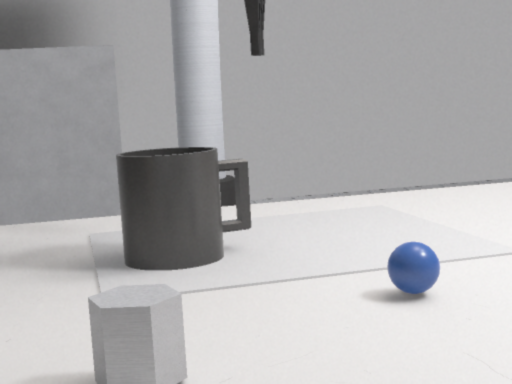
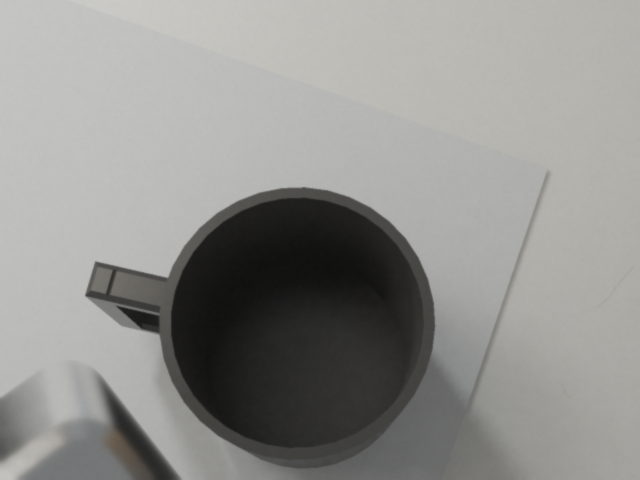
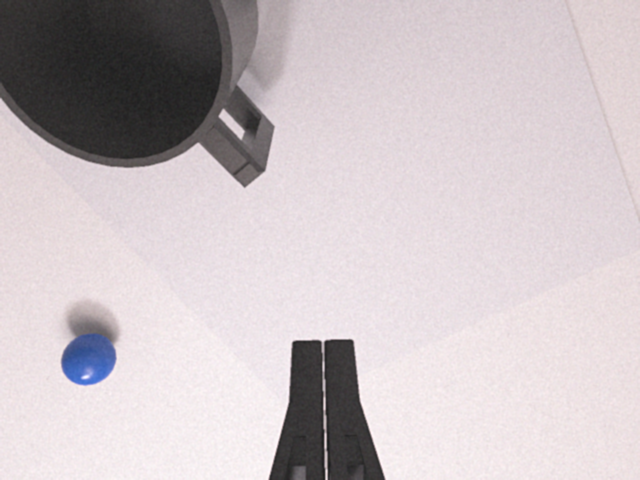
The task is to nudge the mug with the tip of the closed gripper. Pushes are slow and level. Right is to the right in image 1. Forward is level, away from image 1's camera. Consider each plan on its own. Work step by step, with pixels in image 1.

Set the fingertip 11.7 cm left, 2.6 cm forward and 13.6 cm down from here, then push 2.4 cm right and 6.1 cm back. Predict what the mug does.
Center of mass: [178, 213]
Path: [142, 208] to [159, 217]
Looking along the push, its line passes 1.3 cm right of the center of mass.
Pushing on the right turns it counterclockwise.
Answer: It slides, and turns counterclockwise by about 20° (seen from above).

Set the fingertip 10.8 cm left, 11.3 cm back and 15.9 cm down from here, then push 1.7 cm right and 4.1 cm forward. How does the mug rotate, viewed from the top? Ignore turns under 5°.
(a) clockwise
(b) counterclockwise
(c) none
Center of mass: [178, 213]
Path: [130, 264] to [159, 252]
Looking along the push, its line passes 0.4 cm left of the center of mass.
That leaves almost no lever to turn it.
Answer: c

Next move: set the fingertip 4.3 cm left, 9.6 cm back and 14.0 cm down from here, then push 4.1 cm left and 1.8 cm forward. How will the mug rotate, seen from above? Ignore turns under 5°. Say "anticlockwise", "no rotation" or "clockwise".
Center of mass: [178, 213]
Path: [213, 232] to [164, 231]
Looking along the push, its line passes 3.3 cm left of the center of mass.
Pushing on the left turns it clockwise.
Answer: clockwise

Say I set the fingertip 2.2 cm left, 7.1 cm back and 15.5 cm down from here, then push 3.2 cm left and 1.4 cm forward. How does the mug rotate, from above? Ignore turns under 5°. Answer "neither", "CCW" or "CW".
Center of mass: [178, 213]
Path: [242, 243] to [205, 242]
The line of the push goes through the center of mass.
That leaves almost no lever to turn it.
Answer: neither
